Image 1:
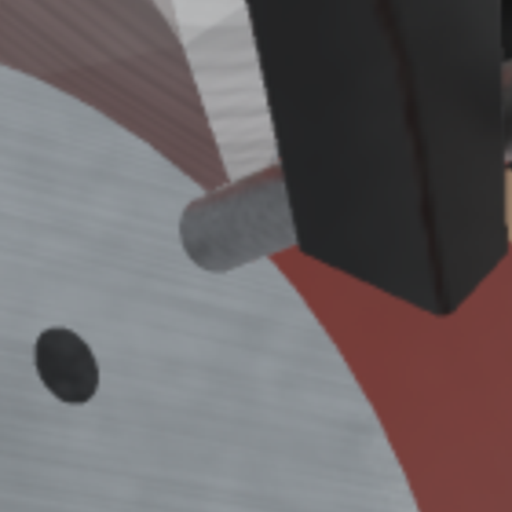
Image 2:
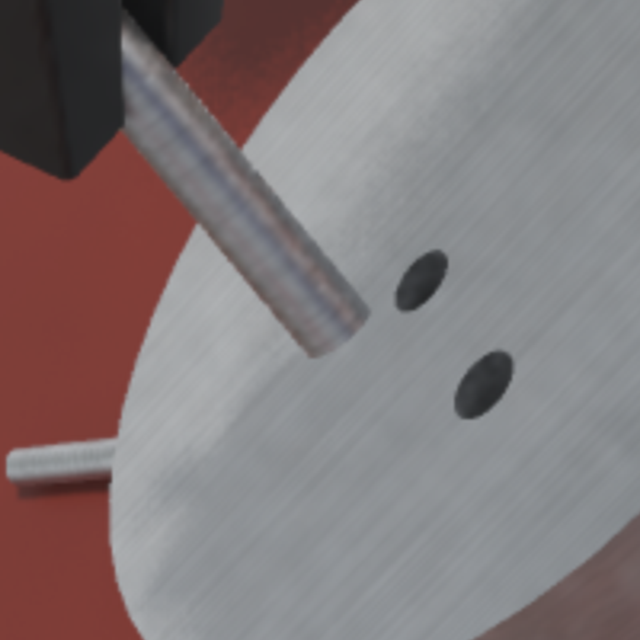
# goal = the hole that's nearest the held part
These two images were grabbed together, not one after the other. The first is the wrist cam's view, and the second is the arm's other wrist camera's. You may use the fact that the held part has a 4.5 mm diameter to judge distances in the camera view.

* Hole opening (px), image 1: [66, 365]
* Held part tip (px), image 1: [213, 233]
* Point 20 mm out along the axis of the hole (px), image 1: [306, 234]
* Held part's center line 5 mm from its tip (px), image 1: [261, 214]
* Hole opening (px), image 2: [483, 384]
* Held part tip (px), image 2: [338, 331]
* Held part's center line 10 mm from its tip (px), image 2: [229, 199]
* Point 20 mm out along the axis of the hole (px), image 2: [233, 203]
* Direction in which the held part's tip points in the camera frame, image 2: [0.64, 0.76, 0.13]
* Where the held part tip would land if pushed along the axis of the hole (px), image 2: [484, 436]
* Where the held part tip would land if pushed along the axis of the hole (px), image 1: [81, 308]

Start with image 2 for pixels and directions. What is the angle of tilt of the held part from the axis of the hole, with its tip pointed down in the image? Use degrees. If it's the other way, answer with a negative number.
14

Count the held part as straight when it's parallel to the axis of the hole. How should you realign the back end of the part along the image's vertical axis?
Tilt it down

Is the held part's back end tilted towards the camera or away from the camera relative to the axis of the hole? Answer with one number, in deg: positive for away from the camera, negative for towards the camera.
9

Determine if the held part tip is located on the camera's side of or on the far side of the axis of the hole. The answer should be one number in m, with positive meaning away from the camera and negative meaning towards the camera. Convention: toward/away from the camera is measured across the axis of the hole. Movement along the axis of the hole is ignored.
-0.0034

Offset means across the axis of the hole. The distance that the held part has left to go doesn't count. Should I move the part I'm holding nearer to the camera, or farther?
I should move it farther.
